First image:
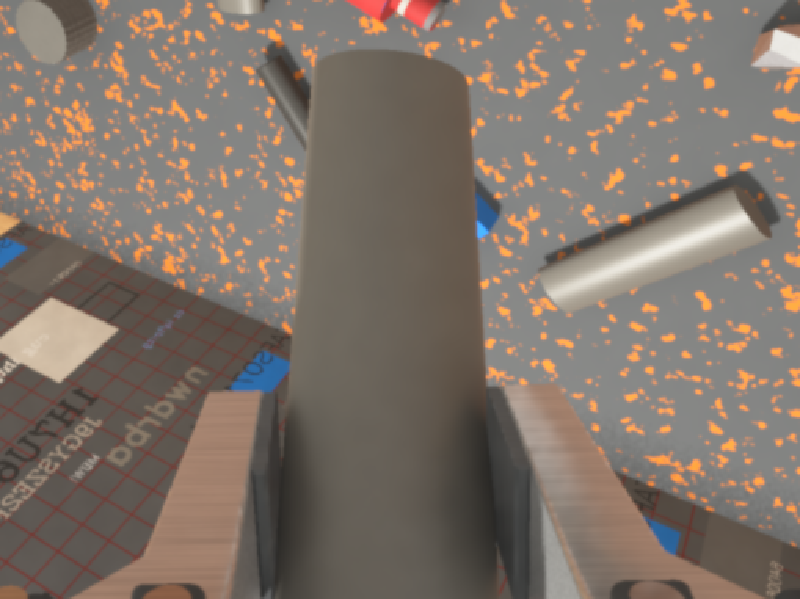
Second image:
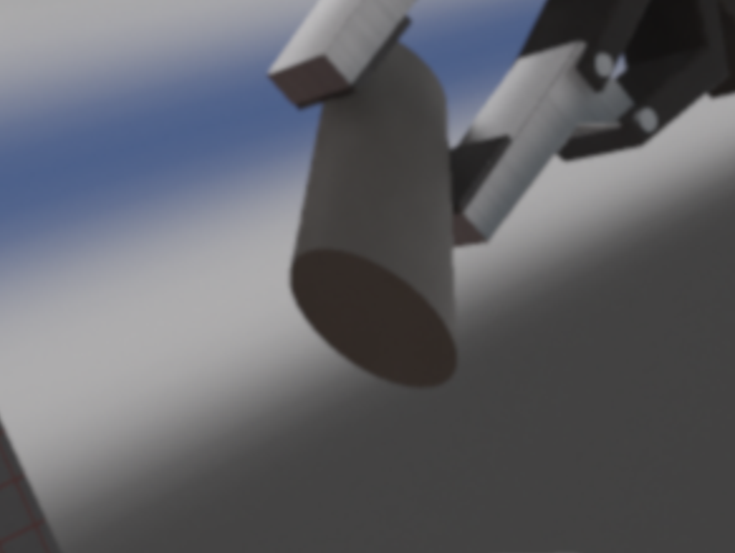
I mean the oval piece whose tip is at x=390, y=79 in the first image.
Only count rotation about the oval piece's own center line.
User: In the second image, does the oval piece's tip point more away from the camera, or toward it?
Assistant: toward
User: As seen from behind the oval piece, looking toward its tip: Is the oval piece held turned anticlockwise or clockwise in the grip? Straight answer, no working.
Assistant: clockwise
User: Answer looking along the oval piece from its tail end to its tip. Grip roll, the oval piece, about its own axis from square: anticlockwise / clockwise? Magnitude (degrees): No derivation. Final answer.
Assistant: clockwise, 11 deg
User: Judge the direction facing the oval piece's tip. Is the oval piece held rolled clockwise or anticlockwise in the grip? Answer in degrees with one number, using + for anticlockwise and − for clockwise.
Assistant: 11
